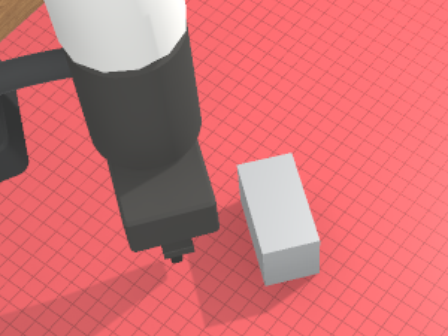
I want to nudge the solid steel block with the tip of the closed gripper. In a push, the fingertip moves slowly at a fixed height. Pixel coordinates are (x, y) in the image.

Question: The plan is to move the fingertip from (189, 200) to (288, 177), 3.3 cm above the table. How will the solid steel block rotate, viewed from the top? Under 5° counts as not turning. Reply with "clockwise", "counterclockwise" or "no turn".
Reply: clockwise
